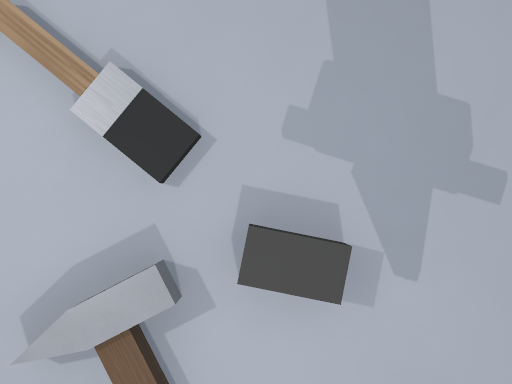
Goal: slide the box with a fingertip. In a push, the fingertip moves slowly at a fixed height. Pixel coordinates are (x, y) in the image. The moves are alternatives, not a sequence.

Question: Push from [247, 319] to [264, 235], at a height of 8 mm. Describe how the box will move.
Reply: It slides, and turns clockwise by about 50° (seen from above).

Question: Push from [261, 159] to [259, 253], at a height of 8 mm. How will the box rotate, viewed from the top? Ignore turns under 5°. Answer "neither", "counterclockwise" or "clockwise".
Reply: counterclockwise

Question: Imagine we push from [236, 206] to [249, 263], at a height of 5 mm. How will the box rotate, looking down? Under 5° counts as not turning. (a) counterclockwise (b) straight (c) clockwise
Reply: a

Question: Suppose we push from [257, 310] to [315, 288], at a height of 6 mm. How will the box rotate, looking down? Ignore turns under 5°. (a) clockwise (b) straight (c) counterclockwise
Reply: c

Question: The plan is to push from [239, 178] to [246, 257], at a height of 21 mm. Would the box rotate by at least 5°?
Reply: Yes
